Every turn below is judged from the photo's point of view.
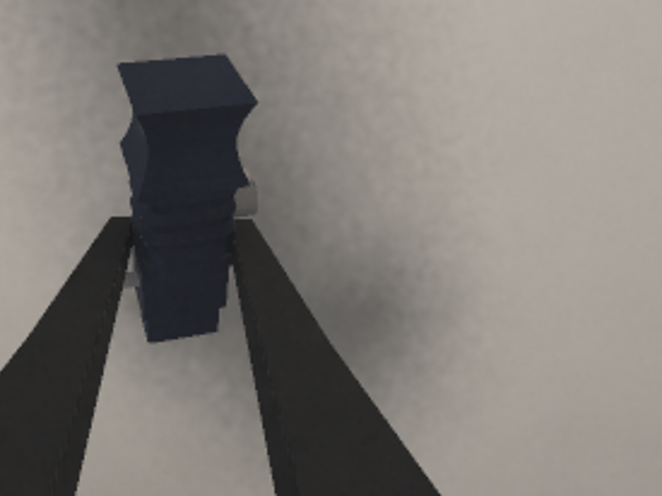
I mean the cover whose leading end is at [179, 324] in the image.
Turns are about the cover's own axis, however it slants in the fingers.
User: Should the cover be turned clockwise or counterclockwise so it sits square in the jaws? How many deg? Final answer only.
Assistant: 14° clockwise

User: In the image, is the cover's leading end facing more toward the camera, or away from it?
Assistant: away
